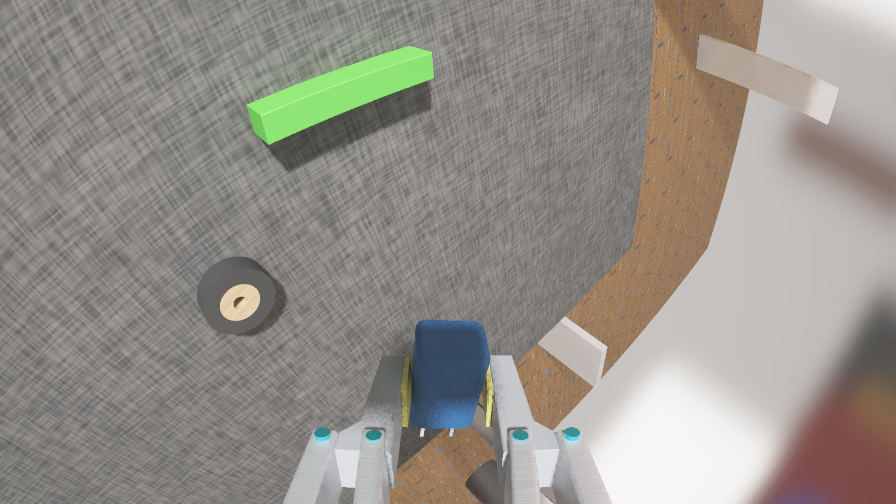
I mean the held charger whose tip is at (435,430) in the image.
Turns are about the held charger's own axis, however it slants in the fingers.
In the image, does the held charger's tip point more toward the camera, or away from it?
away
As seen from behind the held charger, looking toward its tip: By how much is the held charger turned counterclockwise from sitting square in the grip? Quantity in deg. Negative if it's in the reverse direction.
+4
